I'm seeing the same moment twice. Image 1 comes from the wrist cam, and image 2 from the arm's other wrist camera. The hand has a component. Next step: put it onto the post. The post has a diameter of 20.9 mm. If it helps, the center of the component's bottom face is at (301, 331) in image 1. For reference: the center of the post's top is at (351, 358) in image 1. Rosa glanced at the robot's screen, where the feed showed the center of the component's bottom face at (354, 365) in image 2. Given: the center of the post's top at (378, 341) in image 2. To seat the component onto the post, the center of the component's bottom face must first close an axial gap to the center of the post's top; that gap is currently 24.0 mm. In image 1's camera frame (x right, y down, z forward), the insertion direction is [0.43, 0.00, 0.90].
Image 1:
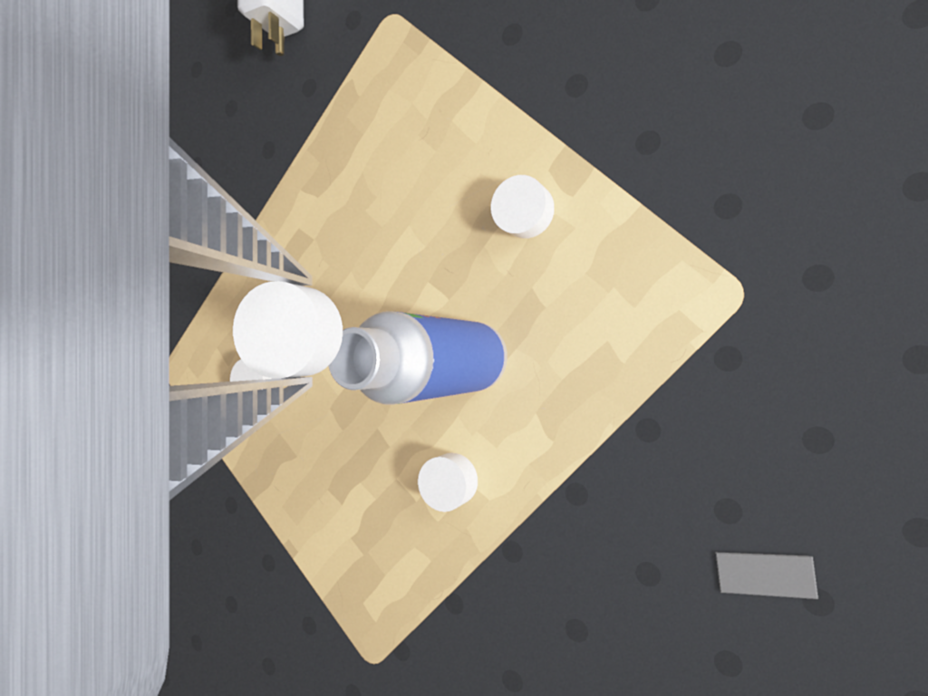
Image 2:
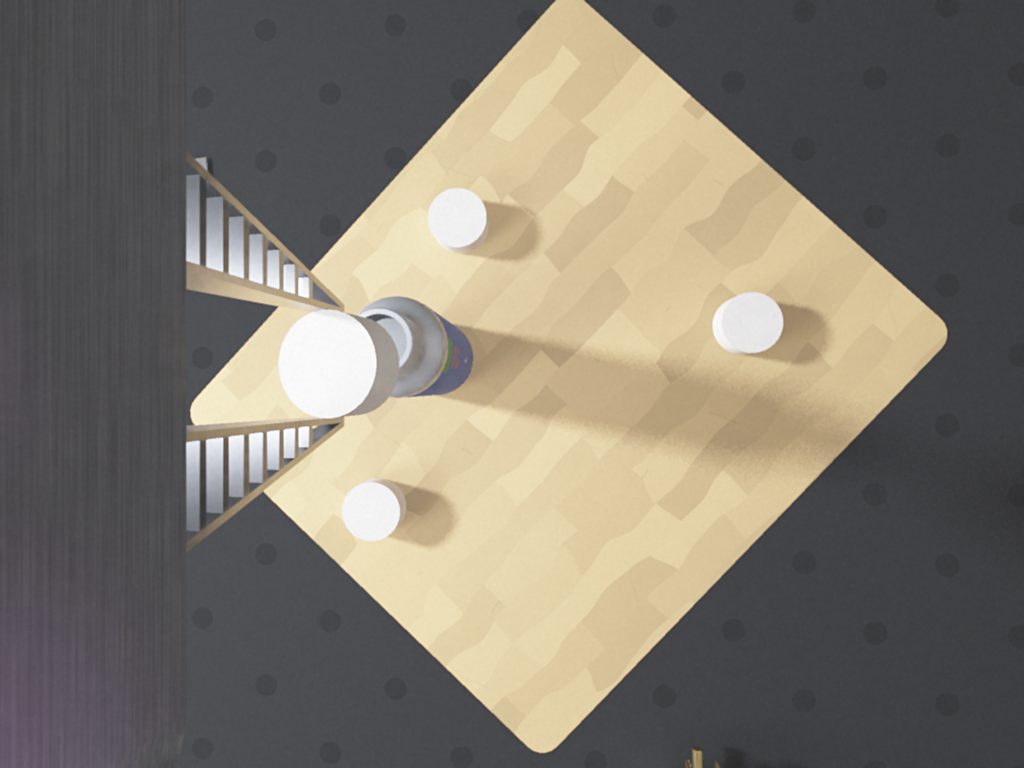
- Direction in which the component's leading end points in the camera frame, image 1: [0.25, 0.00, 0.97]
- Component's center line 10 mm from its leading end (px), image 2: (334, 364)
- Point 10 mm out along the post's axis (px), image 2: (369, 339)
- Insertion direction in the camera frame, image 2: [0.06, 0.00, 1.00]
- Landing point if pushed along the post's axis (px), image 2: (378, 368)
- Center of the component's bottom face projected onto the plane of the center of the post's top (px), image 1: (351, 334)
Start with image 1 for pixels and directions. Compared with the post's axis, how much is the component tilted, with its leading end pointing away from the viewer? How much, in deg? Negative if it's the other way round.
11
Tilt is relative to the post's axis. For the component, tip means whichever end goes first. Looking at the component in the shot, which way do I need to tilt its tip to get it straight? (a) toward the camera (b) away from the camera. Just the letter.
a
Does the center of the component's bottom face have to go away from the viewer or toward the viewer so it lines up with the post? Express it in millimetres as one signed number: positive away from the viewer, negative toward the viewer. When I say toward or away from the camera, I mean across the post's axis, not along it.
0
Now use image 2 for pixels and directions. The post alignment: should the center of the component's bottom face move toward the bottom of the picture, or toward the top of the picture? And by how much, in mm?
Up, 8 mm
